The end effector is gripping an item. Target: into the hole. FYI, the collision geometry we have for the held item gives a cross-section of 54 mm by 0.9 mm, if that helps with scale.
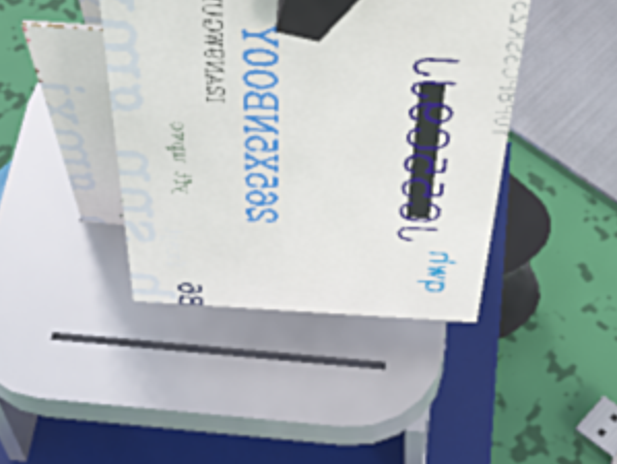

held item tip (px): (304, 309)
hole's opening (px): (216, 350)
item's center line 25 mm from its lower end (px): (307, 207)
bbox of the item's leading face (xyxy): [142, 297, 467, 322]
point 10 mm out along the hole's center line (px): (210, 320)
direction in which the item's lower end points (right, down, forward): [-0.02, 0.65, 0.76]
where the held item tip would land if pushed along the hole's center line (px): (306, 332)

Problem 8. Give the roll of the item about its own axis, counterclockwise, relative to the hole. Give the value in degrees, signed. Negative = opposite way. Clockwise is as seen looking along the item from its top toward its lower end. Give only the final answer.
3

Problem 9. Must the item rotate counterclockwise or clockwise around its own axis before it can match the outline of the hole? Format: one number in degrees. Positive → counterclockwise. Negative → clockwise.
-3

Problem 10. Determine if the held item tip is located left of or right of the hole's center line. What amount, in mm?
14.8 mm right

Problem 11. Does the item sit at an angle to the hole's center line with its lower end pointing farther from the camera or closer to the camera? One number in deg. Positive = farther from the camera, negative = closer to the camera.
-6

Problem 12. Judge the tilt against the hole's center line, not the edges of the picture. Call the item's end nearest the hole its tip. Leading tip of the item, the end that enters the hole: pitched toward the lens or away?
Toward the lens

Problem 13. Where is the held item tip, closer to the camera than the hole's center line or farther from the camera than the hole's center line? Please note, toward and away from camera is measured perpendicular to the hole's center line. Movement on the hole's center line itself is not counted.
farther

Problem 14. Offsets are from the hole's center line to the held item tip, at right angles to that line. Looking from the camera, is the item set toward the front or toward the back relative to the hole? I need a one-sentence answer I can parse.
It is set toward the back.
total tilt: 8 deg
